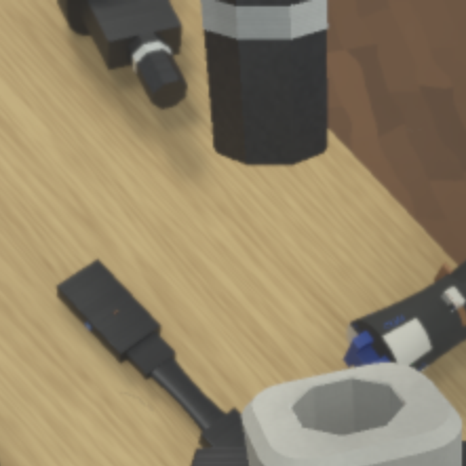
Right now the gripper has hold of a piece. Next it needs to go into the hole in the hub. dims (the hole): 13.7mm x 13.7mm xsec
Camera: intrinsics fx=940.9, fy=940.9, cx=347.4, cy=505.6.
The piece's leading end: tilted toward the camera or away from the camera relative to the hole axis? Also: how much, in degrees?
5 degrees away
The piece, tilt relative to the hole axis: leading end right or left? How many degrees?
4 degrees left
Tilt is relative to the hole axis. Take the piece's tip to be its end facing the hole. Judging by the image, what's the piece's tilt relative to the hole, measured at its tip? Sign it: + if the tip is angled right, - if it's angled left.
-4°
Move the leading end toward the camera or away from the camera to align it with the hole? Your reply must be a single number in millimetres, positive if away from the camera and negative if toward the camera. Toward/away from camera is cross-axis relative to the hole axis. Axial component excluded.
-10
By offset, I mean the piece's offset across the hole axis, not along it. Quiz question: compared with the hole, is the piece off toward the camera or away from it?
Away from it
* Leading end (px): [271, 144]
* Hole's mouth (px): [347, 404]
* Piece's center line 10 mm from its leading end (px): [267, 55]
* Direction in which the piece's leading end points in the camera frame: [-0.01, 0.75, 0.66]
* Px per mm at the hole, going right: 7.7
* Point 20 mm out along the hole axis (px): [335, 256]
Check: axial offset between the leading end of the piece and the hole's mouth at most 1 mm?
No
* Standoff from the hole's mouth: 30 mm
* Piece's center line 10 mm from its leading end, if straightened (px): [261, 53]
